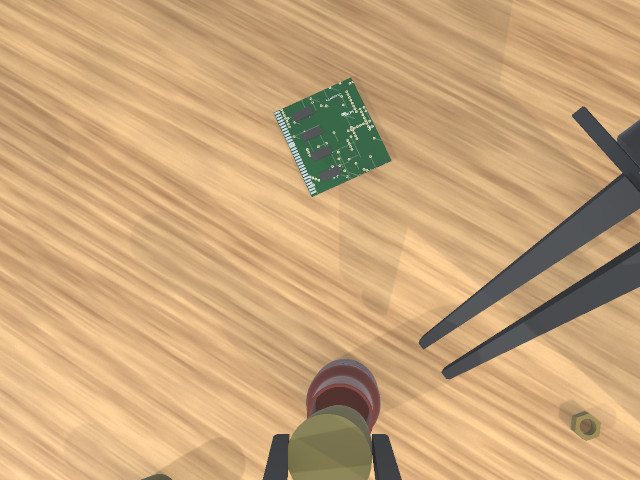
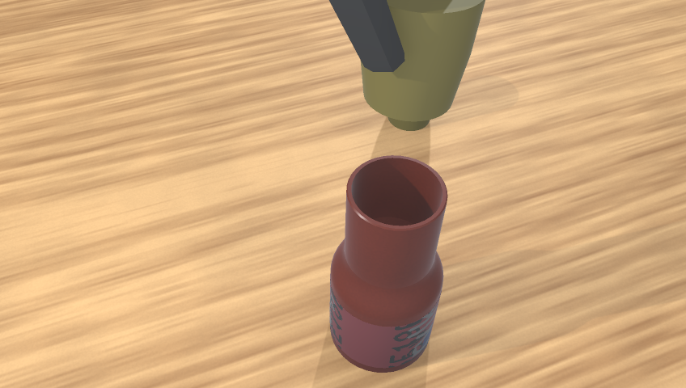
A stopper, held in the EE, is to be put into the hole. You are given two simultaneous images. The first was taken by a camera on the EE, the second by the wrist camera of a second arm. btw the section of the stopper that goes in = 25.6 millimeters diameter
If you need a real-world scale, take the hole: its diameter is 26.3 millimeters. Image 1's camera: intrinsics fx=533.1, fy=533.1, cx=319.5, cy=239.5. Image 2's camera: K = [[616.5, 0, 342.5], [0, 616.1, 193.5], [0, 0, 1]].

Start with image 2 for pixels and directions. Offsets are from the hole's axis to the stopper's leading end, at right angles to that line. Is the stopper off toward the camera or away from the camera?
toward the camera

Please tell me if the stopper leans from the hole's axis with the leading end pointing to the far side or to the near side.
near side

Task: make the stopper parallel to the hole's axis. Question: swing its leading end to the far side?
yes
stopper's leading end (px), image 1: (340, 435)
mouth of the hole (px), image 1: (340, 417)
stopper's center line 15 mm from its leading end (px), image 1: (334, 446)
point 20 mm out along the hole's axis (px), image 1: (338, 427)
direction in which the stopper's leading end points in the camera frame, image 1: [0.16, 0.10, 0.98]
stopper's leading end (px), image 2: (408, 95)
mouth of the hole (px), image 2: (397, 190)
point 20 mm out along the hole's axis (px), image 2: (403, 139)
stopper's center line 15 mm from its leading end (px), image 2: (415, 39)
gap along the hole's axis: 36 mm
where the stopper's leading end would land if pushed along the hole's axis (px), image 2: (395, 193)
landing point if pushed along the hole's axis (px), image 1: (343, 416)

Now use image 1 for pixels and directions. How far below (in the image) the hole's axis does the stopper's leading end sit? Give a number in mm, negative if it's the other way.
0
